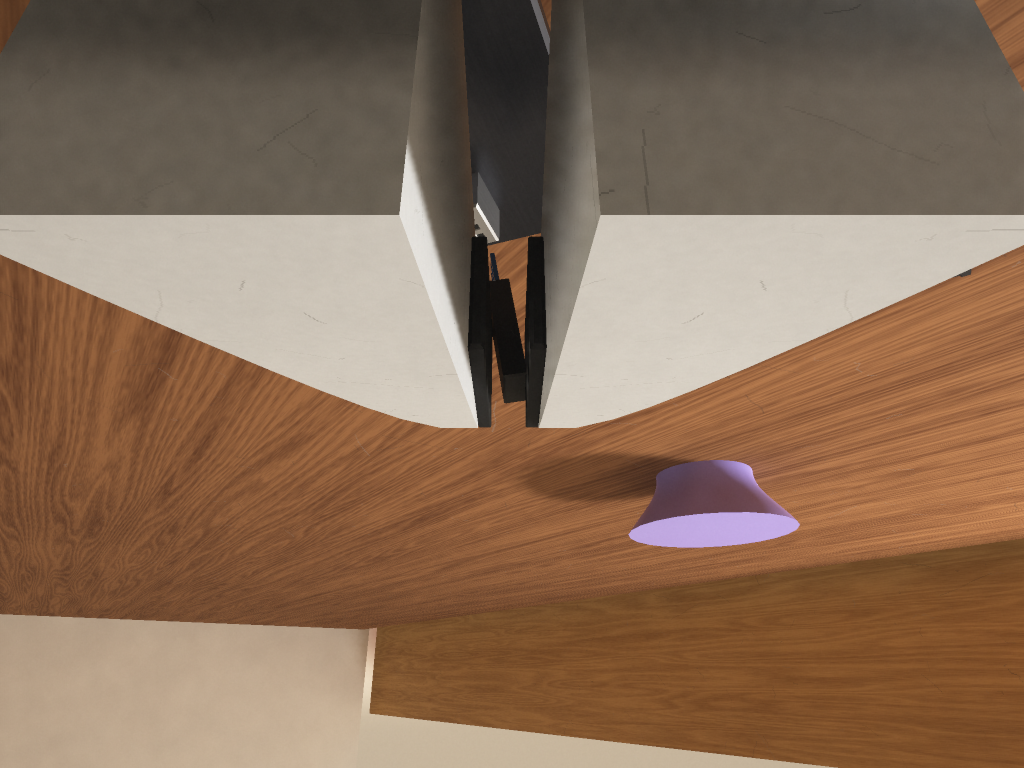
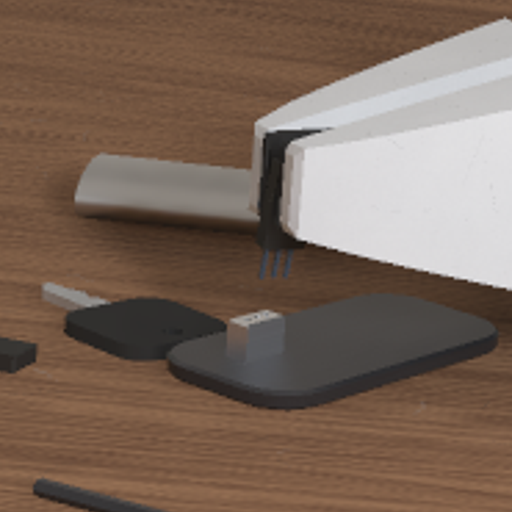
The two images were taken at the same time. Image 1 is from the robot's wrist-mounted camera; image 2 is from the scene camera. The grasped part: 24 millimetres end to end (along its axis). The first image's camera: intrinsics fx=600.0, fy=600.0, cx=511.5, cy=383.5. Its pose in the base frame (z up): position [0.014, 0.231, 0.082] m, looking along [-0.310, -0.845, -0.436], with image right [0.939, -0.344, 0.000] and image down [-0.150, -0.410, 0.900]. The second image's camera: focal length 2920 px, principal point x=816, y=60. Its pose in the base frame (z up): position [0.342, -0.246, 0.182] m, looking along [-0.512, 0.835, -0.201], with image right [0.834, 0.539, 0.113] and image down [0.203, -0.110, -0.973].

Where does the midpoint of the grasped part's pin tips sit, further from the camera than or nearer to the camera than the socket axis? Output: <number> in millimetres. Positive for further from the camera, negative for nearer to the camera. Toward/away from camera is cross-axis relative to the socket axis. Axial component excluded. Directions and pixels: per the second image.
-2.4
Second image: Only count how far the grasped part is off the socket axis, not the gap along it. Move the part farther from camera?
Yes
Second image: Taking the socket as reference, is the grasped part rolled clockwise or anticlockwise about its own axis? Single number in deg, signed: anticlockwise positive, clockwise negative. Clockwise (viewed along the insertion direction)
-20
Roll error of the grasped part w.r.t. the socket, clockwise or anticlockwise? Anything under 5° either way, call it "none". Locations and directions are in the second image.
clockwise
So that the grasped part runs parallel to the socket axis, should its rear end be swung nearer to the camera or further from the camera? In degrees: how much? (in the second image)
7° further
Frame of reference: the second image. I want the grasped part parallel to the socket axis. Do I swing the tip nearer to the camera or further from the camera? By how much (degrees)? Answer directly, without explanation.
7° nearer
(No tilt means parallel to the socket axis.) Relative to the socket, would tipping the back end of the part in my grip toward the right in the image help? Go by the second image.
No
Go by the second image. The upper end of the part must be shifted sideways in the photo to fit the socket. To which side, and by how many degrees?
Left, 7°
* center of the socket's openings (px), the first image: x=475, y=227
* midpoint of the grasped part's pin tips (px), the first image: x=492, y=264
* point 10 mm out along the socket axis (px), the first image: x=473, y=274
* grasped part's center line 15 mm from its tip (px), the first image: x=506, y=338
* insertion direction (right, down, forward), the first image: [0.00, -0.90, 0.44]
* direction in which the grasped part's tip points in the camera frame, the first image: [-0.16, -0.87, 0.48]
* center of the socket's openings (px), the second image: x=257, y=317
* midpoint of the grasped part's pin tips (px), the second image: x=272, y=277
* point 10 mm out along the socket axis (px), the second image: x=261, y=266
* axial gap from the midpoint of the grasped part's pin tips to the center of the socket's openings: 8.7 mm
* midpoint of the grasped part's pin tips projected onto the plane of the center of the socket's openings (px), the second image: x=269, y=321
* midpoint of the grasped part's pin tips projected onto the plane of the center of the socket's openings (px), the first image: x=493, y=224
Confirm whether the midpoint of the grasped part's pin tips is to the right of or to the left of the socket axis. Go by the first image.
right
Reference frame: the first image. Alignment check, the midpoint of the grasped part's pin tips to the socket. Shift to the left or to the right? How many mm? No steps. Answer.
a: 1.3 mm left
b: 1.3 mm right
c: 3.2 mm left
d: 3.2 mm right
c
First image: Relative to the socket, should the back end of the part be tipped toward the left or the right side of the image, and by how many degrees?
Toward the left side, 9 degrees
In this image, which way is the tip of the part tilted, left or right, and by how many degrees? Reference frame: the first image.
Left, 9 degrees
